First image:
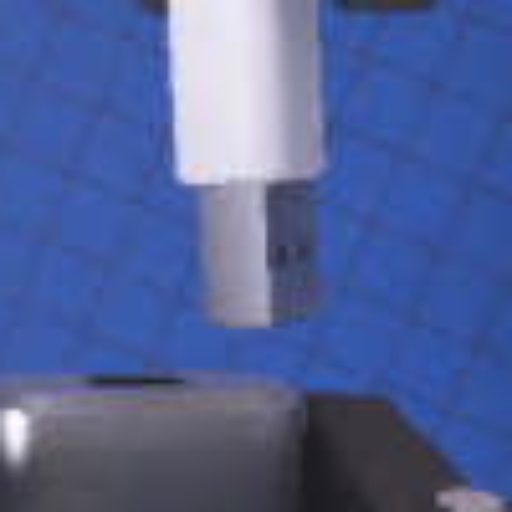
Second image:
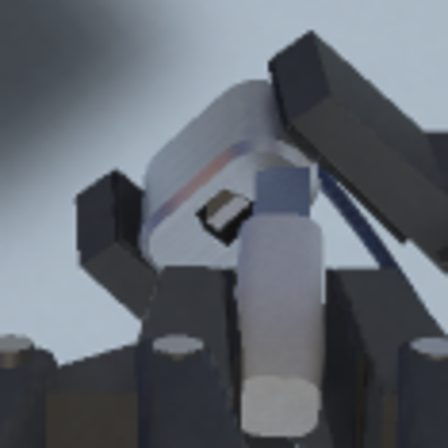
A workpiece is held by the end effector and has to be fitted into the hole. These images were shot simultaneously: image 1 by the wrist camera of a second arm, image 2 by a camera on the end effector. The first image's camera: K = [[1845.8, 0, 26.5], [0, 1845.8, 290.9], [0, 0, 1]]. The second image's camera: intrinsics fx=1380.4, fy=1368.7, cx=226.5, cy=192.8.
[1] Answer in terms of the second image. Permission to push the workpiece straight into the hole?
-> Not yet. Swing the workpiece's tail end 3° right and 3° closer to the camera, pivoting on its leading end. Roll it 42° clockwise, as seen from its tail end. Move the workpiece 7.5 mm left and 7.6 mm farther from the camera. Then slide it straight in.
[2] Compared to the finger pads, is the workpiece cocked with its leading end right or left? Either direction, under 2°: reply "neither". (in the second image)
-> Right
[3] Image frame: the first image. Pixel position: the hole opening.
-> [134, 381]
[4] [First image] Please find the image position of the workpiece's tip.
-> [258, 321]
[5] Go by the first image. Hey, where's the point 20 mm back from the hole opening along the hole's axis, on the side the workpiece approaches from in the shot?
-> [137, 142]
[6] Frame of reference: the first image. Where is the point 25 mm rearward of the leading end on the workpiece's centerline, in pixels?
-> [243, 23]
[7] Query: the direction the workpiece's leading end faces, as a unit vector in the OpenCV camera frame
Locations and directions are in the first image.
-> [0.06, 0.99, 0.09]
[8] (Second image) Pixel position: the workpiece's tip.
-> [281, 188]
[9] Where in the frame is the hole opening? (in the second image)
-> [228, 215]
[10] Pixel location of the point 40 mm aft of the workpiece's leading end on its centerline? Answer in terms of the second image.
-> [277, 403]
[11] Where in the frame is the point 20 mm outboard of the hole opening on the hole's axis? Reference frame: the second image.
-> [229, 304]
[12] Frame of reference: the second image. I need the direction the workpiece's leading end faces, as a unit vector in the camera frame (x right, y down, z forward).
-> [0.04, -0.61, 0.79]
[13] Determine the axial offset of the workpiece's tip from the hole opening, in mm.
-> 5.0 mm
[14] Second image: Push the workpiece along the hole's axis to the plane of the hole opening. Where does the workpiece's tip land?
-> [280, 168]
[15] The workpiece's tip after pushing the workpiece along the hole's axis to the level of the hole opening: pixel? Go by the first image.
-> [258, 379]
